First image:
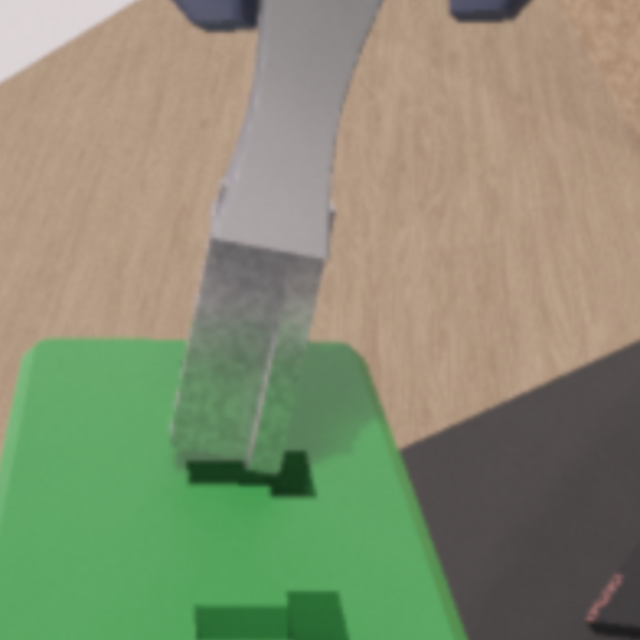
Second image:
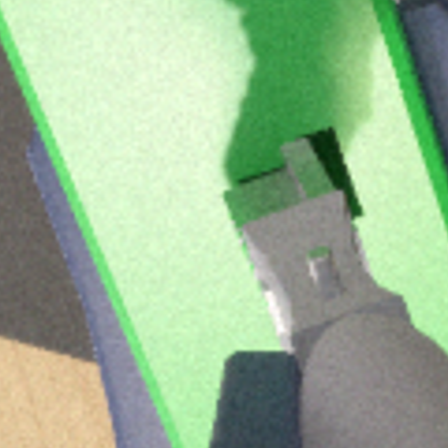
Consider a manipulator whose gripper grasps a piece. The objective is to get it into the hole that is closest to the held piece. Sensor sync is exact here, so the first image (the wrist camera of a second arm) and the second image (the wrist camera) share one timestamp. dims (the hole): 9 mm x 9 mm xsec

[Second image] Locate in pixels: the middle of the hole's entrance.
(297,187)
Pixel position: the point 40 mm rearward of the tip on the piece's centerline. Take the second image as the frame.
(392,434)
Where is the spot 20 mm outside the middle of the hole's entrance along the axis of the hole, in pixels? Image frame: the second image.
(313,321)
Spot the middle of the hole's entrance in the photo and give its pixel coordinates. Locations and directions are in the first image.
(249,473)
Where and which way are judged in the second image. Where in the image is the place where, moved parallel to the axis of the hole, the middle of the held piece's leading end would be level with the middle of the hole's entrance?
(271,184)
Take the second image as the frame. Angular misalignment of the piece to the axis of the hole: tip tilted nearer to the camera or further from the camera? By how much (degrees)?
Further, 6°
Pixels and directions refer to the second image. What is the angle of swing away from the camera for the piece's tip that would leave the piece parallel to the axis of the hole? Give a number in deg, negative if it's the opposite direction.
-6
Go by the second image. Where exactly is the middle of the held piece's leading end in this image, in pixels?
(272,193)
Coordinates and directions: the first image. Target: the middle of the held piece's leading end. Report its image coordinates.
(222,449)
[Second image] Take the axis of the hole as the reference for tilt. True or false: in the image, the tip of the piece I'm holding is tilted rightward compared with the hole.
False
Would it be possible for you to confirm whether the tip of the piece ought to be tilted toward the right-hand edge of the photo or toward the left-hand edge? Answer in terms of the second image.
It ought to be tilted toward the right-hand edge.
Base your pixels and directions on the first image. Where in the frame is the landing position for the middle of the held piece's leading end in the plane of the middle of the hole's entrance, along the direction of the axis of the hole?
(221,468)
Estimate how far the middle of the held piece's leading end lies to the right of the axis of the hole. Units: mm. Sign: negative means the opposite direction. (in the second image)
-2
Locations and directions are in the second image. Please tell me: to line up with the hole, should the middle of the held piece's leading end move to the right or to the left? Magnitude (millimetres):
Right, 2 mm
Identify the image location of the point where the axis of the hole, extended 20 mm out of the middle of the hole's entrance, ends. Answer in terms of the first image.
(258,203)
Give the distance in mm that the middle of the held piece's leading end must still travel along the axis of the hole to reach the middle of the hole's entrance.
1 mm
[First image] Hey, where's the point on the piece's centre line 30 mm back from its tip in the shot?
(308,36)
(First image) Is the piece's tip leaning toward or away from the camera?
It's leaning toward the camera.
